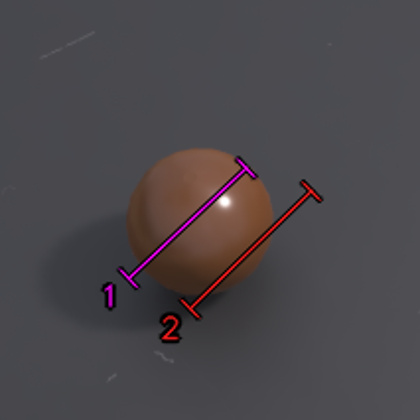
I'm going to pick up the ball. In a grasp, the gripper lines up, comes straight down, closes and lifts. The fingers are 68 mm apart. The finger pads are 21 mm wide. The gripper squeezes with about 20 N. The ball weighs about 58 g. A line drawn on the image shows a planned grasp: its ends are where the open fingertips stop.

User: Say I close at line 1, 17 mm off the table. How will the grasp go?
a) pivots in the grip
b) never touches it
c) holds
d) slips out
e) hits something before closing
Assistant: c
